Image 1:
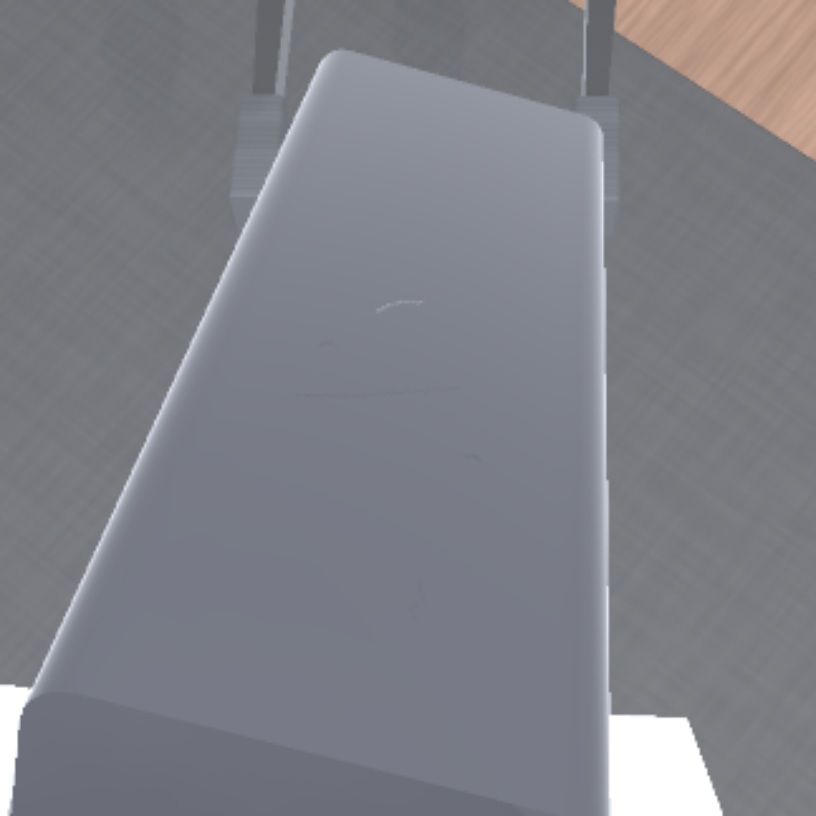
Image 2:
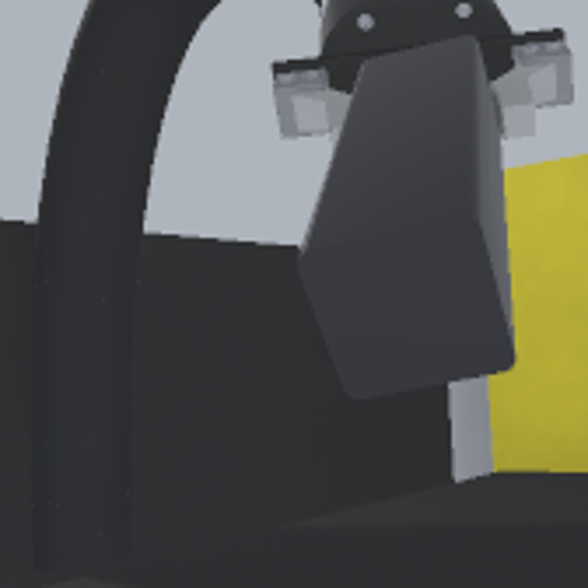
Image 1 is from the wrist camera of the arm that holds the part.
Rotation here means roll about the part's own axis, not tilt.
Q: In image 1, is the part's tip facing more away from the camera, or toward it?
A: away

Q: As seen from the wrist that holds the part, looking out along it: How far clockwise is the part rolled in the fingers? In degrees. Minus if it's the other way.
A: +9.1
